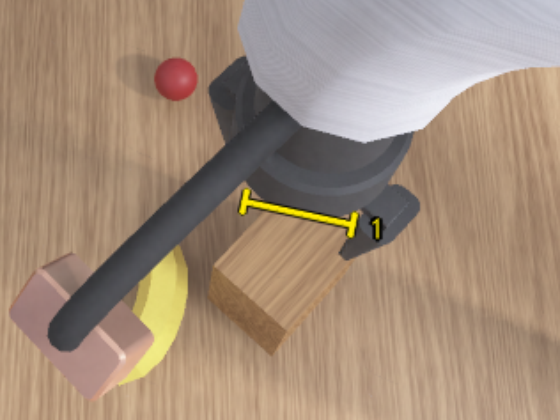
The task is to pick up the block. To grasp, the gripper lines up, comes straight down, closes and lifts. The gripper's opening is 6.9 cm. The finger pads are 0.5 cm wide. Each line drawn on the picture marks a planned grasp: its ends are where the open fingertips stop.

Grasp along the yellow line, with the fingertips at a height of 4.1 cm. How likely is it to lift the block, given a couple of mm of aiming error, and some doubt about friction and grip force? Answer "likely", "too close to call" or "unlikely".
unlikely
